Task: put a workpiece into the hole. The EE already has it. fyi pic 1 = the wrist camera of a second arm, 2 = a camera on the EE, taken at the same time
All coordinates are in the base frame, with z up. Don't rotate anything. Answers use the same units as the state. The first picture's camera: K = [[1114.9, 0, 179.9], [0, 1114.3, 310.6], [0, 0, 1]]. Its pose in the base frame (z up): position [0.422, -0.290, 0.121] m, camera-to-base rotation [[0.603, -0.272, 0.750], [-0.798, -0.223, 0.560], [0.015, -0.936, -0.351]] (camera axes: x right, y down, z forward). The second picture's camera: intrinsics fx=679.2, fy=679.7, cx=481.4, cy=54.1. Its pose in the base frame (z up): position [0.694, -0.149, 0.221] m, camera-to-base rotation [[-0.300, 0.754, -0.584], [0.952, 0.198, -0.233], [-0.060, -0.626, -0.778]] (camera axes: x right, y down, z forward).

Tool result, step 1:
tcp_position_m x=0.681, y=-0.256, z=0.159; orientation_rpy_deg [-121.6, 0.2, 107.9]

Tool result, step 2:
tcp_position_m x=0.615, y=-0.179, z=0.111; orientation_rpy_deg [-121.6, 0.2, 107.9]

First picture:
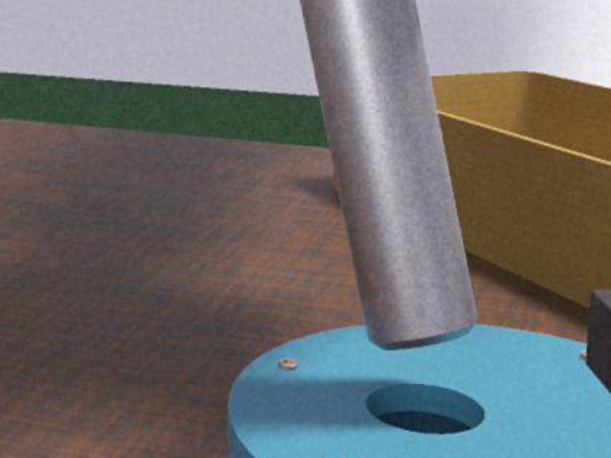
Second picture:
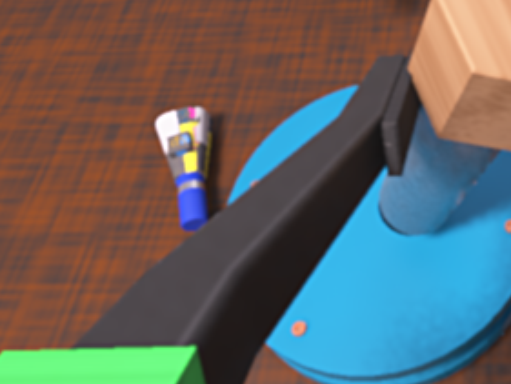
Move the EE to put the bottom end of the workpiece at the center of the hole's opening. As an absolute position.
x=0.610, y=-0.183, z=0.099
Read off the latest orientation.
[-121.6, 0.2, 107.9]
